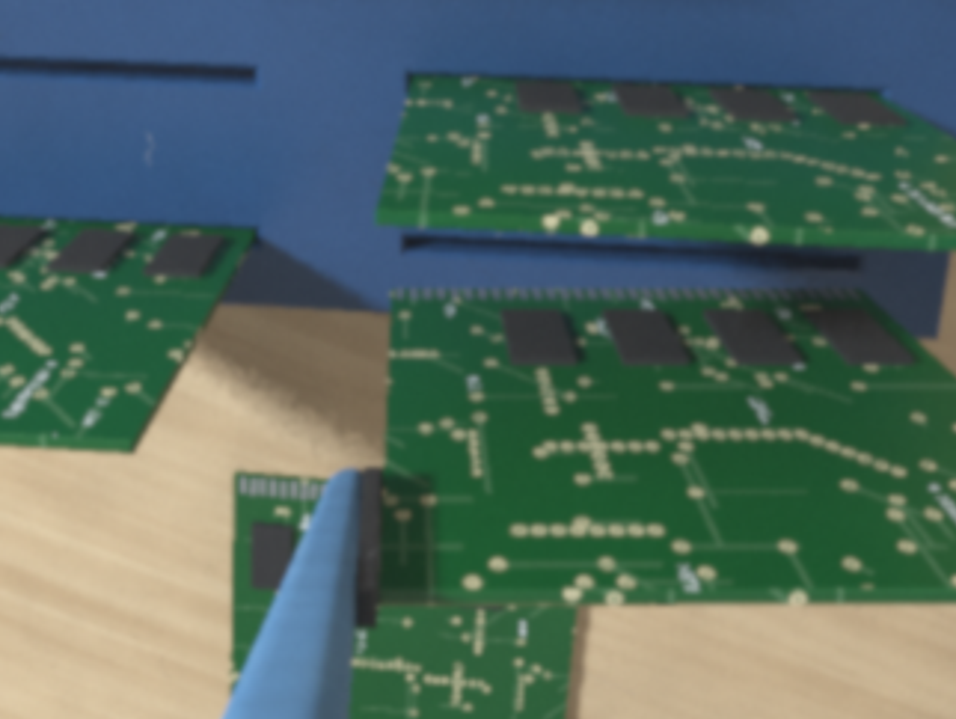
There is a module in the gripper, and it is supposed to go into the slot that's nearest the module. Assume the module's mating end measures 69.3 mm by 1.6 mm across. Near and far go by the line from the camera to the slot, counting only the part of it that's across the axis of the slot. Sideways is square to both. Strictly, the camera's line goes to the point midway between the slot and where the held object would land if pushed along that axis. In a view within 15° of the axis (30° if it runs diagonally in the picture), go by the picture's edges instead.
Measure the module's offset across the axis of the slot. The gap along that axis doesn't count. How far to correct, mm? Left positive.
-3 mm
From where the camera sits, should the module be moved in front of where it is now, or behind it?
in front
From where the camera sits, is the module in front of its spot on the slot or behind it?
behind
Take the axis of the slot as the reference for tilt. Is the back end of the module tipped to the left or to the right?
right
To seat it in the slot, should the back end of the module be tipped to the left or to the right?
left
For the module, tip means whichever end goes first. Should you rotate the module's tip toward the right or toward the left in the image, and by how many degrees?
Toward the right, 3.7°
